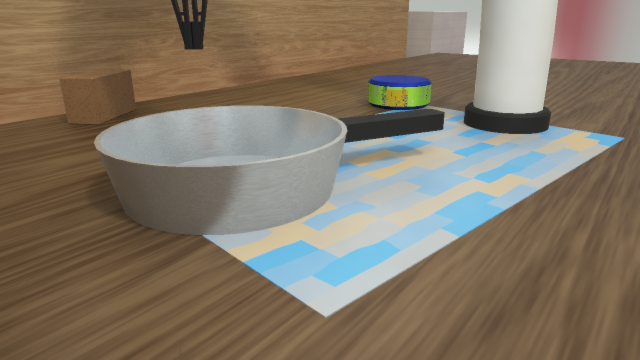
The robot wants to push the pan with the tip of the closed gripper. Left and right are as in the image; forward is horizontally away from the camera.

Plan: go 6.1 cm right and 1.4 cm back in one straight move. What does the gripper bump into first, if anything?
Nothing
